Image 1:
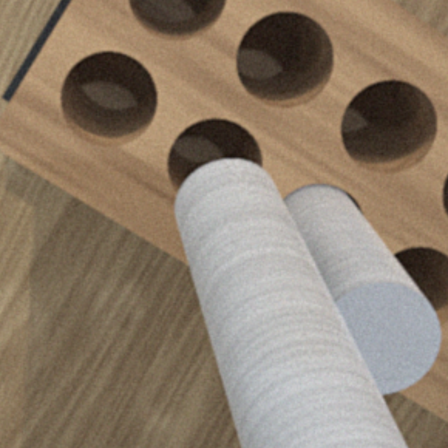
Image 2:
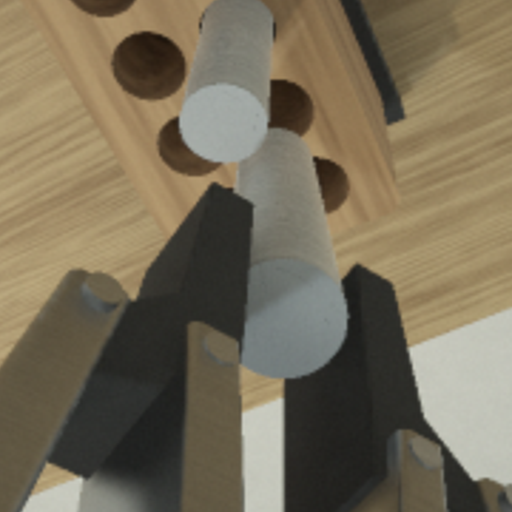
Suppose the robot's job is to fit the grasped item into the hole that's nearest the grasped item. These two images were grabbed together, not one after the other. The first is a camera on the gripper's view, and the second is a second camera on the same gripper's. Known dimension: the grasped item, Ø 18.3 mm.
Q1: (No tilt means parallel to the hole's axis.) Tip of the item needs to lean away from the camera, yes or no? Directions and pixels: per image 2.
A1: No

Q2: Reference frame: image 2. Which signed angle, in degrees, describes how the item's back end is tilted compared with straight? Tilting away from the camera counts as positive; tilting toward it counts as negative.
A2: -16°
